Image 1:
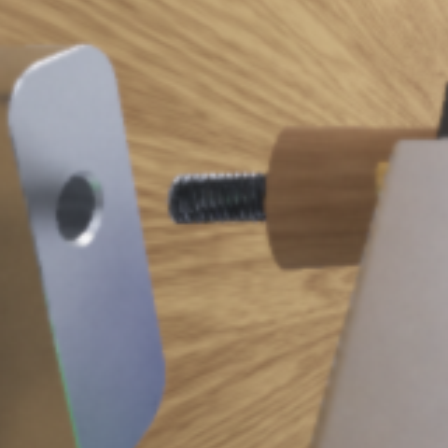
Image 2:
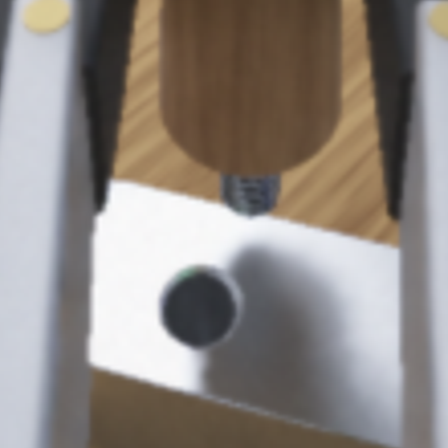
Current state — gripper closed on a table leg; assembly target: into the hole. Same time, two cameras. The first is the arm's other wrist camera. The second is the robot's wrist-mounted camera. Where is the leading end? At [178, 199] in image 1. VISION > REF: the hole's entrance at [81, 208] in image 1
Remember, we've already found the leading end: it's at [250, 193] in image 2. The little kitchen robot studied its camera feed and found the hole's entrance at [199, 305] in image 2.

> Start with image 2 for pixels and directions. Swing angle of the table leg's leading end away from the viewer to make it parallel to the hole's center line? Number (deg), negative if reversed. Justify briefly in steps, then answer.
If it were straight, the table leg would be seen about 34° from end-on
It's seen about 36° from end-on
Its back end leans 36 - 34 = 2° away from the viewer, so its leading end points toward the viewer
Final answer: +2
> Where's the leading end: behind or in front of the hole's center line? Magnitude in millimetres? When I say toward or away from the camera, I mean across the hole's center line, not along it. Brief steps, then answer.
Image 2: leading end at [250, 193], hole at [199, 305]
Image 1: leading end at [178, 199], hole at [81, 208]
Let g be the gap along the axis, d the offset away from image 2's camera, and s the offset to the right in image 2
s ≈ 8.5 mm
In image 2 it looks 15.1 mm out along the axis: 0.49 g + 0.87 d - 0.04 s = 15.1
In image 1 it looks 16.8 mm out along the axis: 0.84 g + 0.4 d + 0.37 s = 16.8
Solving: g = 10.7 mm, d = 11.7 mm
Final answer: behind, 11.7 mm
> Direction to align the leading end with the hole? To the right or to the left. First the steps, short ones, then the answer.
Leading end at [250, 193], hole at [199, 305]
Gap along the axis ≈ 10.7 mm
Pushed straight in, it lands at [250, 232]
Its miss has a component of 52.4 px to the right
Scale that way ≈ 6.17 px/mm
Offset = 52.4 / 6.17 = 8.5 mm
Final answer: left
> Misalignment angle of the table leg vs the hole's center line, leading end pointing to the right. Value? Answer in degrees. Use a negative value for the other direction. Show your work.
Leading end at [250, 193]
30 mm back along its center line: [250, 61]
If it were straight, that would be at [249, 67]
The difference has a component of 1.6 px to the right
At about 6.74 px/mm, that's 1.6 / 6.74 = 0.2 mm
Its back end leans asin(0.2 / 30) = 0° that way
Final answer: 0
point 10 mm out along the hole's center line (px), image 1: [134, 208]
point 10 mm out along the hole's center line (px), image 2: [197, 267]
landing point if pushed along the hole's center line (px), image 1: [126, 199]
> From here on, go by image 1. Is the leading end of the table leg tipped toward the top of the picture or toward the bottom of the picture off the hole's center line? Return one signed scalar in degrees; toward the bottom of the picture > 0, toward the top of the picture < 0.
+1
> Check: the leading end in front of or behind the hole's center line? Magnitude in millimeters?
behind, 14.3 mm
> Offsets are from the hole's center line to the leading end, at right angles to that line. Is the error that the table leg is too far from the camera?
Yes
